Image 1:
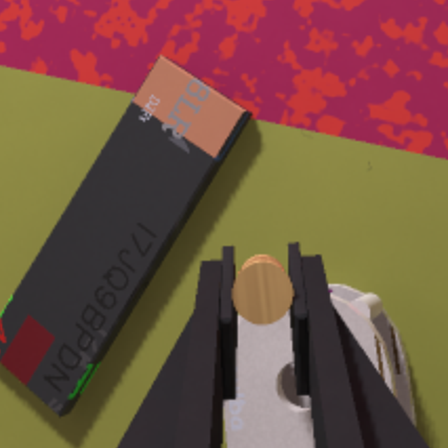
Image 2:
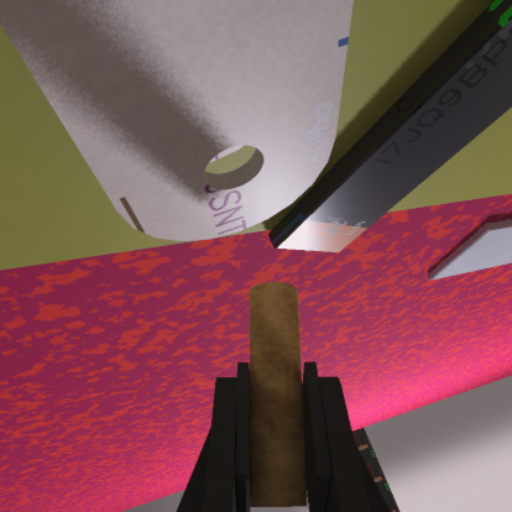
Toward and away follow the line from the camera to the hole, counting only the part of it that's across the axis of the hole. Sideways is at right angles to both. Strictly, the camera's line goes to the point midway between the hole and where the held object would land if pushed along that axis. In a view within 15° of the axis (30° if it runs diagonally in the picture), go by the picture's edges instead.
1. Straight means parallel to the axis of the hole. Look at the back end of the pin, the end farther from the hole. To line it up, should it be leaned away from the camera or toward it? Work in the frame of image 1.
Away

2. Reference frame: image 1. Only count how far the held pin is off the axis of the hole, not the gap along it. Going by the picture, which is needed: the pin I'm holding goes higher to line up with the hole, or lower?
lower
